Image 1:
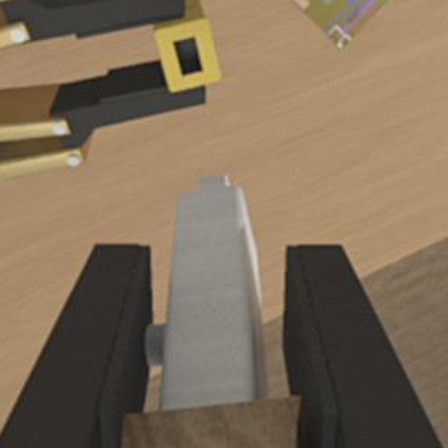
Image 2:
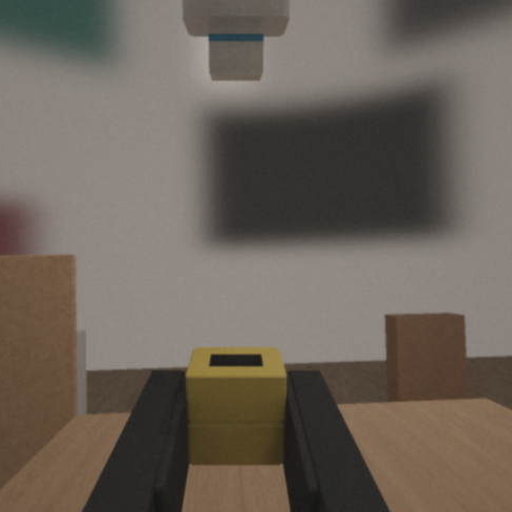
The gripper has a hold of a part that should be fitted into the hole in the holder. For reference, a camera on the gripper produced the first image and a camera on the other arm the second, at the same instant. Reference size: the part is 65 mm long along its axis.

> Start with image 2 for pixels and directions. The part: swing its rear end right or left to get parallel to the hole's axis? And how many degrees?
0°

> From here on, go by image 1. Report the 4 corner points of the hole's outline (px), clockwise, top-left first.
(172, 41), (195, 35), (203, 71), (181, 76)

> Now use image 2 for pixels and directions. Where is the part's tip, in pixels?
(236, 78)

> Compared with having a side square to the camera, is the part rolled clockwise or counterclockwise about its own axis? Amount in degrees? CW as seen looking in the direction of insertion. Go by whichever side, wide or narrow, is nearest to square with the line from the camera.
0°

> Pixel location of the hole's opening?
(236, 360)

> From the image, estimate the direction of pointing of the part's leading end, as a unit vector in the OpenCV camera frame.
[0.00, 0.96, 0.29]

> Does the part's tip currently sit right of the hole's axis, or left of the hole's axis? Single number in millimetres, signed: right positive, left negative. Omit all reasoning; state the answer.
0.0

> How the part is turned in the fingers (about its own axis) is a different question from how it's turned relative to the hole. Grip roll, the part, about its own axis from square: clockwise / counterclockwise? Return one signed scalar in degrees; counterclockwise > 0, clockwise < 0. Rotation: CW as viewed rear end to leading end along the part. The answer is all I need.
11

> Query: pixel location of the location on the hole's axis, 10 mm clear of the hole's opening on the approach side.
(236, 322)

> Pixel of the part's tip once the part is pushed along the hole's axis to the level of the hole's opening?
(236, 360)

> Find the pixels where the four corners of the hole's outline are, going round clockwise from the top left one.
(210, 354), (261, 354), (263, 366), (208, 366)

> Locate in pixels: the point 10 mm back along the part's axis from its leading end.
(236, 27)

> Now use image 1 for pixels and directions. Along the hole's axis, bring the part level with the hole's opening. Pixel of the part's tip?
(188, 56)

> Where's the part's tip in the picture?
(217, 193)

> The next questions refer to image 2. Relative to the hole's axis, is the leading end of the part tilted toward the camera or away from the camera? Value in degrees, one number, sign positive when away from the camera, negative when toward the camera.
8

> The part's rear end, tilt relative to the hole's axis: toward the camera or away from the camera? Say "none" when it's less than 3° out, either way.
toward

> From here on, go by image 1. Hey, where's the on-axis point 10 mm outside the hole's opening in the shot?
(191, 71)

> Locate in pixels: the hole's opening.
(188, 56)
